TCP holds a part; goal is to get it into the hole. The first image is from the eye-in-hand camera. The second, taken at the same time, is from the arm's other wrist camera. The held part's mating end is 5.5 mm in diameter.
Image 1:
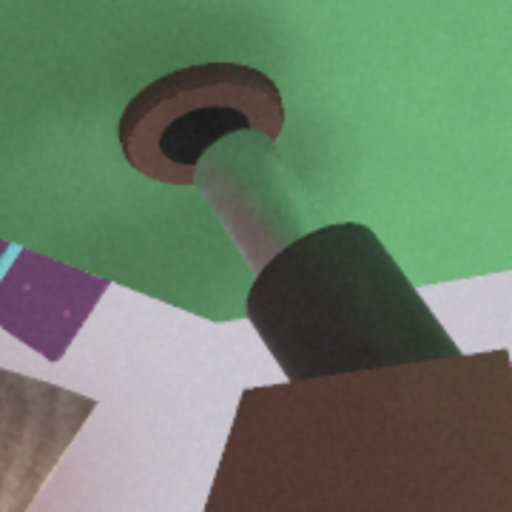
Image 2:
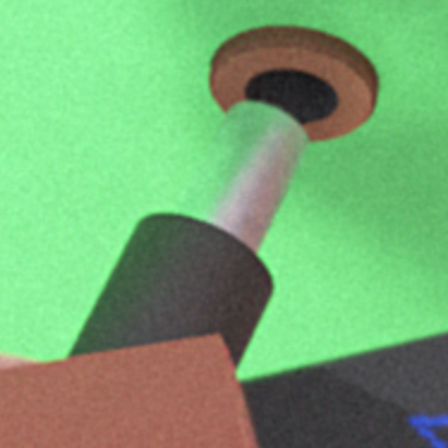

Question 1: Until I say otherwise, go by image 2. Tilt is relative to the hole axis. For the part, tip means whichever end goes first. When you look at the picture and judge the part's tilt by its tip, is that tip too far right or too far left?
The tip is too far right.

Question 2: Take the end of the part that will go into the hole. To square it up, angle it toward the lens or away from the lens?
Away from the lens

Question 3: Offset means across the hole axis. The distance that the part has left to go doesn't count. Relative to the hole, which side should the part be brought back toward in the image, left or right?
Right

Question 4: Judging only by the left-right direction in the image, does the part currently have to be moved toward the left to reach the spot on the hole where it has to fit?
No

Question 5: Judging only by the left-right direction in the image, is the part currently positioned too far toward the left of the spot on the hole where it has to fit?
Yes
